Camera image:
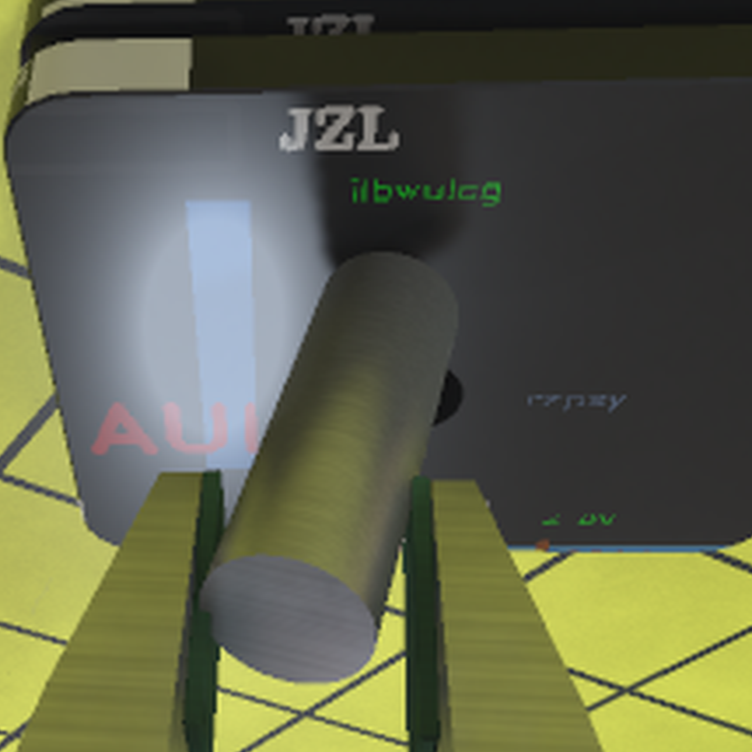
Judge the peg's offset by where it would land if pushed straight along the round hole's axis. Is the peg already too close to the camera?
Yes

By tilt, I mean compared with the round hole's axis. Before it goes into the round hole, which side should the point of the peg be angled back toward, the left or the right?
It should be angled back toward the left.

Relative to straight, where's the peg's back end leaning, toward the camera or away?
It's leaning toward the camera.
